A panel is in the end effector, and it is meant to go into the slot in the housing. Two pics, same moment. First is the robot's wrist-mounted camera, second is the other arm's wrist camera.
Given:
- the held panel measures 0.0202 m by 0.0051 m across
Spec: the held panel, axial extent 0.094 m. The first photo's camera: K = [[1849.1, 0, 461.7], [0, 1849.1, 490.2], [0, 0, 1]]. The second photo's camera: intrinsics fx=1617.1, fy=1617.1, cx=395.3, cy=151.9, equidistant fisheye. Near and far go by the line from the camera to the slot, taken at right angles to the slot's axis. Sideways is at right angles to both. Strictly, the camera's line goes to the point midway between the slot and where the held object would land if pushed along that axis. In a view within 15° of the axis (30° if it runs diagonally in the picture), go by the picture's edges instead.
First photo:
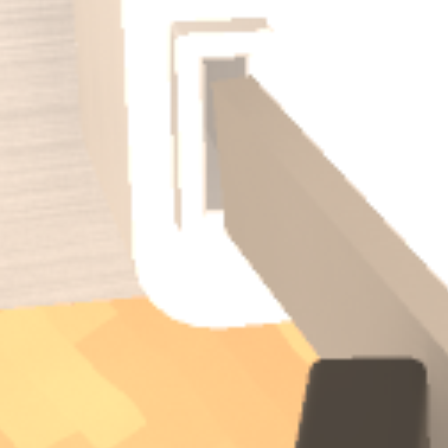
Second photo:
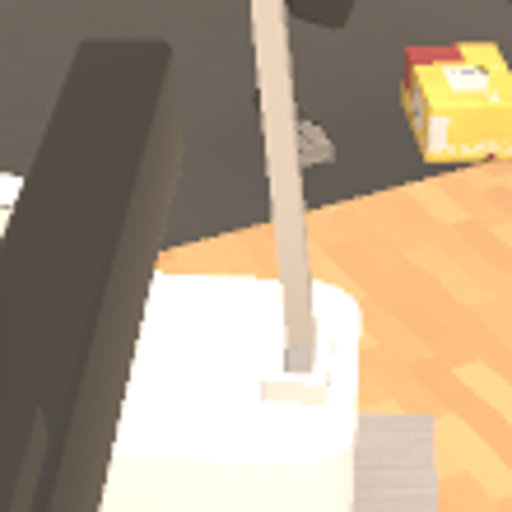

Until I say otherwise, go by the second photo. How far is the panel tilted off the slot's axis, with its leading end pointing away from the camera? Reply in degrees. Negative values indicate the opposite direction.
-1

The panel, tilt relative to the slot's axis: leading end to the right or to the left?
right

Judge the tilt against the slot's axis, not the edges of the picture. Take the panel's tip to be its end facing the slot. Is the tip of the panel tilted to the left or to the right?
The tip is tilted to the right.

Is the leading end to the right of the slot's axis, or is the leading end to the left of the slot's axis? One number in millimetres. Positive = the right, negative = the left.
0.0

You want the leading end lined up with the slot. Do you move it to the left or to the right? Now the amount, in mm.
0.0 mm

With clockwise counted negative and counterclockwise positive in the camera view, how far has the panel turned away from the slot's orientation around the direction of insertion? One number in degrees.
+4°

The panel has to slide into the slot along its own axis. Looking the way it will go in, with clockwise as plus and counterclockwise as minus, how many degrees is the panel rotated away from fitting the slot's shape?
-4°
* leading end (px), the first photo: [237, 154]
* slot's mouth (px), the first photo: [227, 138]
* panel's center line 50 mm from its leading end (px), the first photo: [387, 335]
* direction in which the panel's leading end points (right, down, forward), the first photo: [-0.40, -0.52, 0.76]
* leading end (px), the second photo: [300, 316]
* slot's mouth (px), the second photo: [299, 340]
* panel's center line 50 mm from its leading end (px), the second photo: [276, 86]
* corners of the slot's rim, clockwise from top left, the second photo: [289, 310], [316, 312], [311, 372], [282, 370]
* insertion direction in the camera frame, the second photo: [-0.05, 0.88, 0.48]
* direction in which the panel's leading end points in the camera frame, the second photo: [0.06, 0.88, 0.47]
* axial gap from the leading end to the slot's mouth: 5.9 mm
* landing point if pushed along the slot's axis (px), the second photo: [299, 341]
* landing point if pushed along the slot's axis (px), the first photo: [227, 136]
